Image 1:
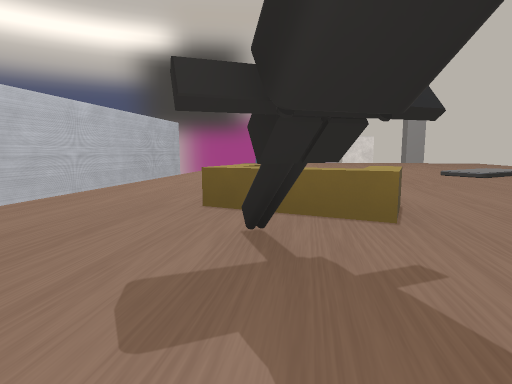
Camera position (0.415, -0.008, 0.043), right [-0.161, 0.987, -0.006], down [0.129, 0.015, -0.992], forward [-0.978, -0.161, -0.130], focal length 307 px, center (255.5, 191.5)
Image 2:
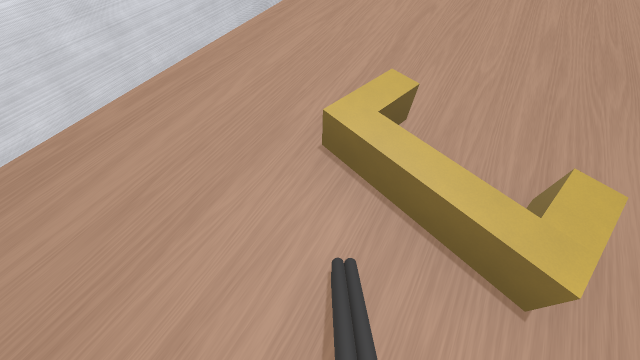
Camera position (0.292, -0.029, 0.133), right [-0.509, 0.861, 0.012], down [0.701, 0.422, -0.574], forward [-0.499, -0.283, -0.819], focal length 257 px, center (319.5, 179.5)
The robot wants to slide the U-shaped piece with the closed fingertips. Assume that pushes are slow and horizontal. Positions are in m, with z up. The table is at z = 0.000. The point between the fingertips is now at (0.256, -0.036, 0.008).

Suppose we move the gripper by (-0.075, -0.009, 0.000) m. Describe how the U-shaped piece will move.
It slides, and turns clockwise by about 15° (seen from above).
